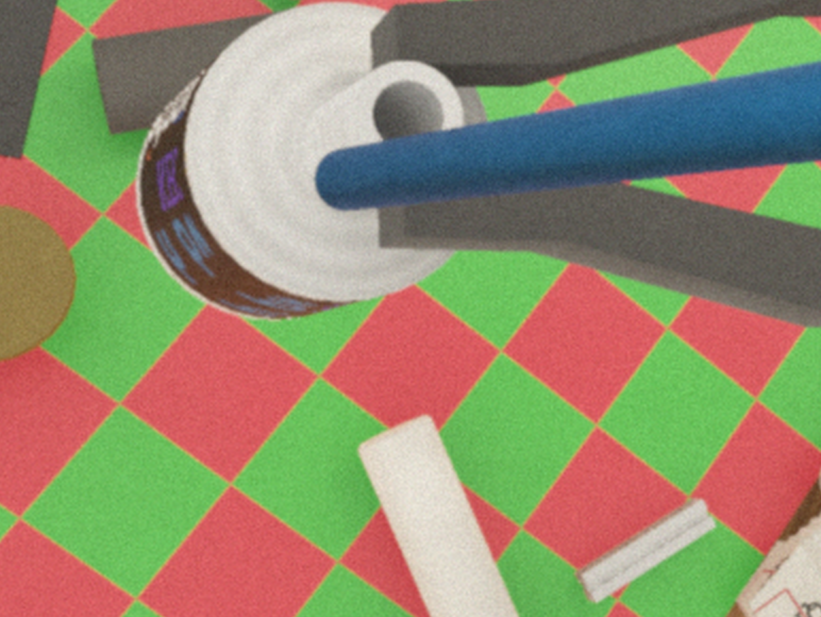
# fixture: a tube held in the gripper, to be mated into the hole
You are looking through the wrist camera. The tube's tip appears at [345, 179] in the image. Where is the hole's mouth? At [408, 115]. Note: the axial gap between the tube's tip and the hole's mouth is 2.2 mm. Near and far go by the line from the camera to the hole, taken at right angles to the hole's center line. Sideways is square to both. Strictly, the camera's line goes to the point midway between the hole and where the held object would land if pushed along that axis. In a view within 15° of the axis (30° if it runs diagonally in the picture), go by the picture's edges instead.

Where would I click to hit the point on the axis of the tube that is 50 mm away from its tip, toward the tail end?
[497, 157]
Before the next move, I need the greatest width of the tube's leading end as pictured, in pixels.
63 px
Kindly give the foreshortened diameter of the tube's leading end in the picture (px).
61 px
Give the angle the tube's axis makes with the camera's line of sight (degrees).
22 degrees
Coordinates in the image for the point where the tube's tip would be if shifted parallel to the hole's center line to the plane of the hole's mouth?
[341, 181]
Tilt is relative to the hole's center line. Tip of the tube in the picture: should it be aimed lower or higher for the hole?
lower
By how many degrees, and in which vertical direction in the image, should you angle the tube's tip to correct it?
7° down
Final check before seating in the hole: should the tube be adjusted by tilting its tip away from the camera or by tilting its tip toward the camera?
It should be adjusted by tilting its tip 3° away from the camera.
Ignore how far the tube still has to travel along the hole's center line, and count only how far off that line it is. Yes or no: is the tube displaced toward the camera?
Yes
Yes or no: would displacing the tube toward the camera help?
No
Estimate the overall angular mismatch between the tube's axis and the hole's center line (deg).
8 degrees
